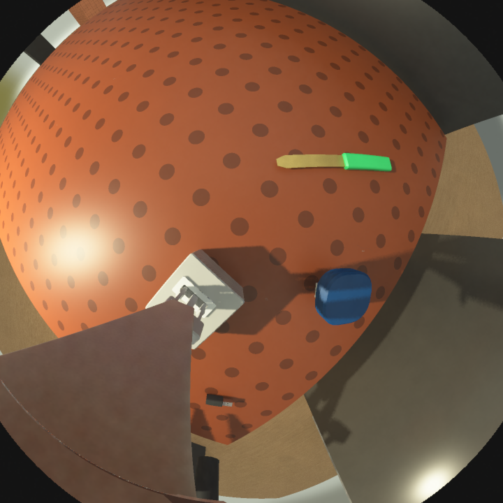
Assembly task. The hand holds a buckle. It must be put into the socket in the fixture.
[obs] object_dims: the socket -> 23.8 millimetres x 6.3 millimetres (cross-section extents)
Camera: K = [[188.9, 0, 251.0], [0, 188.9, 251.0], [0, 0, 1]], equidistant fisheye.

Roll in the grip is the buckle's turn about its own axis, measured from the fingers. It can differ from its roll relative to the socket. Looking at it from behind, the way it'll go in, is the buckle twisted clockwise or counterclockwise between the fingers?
clockwise
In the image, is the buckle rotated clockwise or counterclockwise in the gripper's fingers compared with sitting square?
clockwise
